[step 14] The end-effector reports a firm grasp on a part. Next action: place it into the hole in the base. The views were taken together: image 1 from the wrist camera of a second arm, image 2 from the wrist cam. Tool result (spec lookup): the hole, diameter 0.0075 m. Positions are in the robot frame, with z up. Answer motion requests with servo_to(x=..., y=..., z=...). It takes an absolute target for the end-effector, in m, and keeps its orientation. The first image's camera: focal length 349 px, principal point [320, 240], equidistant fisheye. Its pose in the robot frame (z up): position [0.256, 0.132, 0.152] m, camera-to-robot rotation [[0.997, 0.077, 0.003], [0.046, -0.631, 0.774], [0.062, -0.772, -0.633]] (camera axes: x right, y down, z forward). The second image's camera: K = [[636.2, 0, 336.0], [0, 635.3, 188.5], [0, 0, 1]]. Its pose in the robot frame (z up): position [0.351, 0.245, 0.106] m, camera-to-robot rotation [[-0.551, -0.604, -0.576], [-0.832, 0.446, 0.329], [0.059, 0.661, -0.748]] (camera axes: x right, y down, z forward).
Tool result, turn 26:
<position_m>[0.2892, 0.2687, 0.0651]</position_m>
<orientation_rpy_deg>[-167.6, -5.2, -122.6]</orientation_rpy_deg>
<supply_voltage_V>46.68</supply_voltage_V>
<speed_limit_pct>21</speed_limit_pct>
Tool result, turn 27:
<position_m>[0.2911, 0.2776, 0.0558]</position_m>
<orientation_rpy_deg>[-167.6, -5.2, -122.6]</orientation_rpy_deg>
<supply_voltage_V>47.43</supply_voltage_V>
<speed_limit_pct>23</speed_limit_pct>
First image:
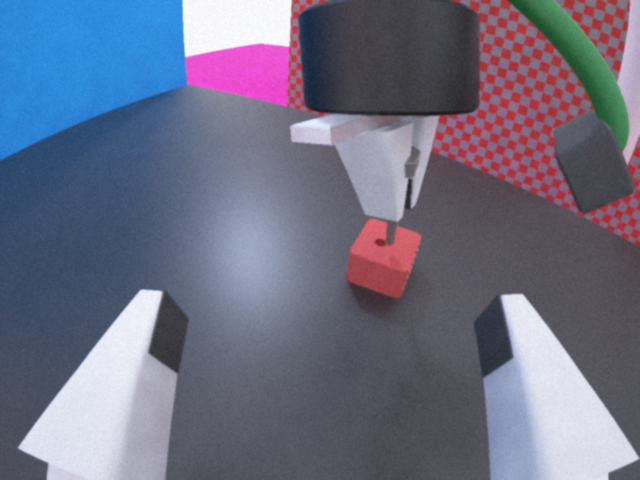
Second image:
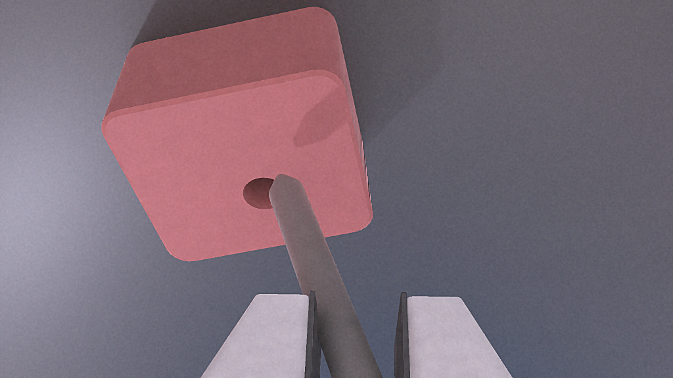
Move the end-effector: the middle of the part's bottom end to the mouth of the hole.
servo_to(x=0.2871, y=0.2843, z=0.0515)

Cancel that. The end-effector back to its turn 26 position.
servo_to(x=0.2892, y=0.2687, z=0.0651)
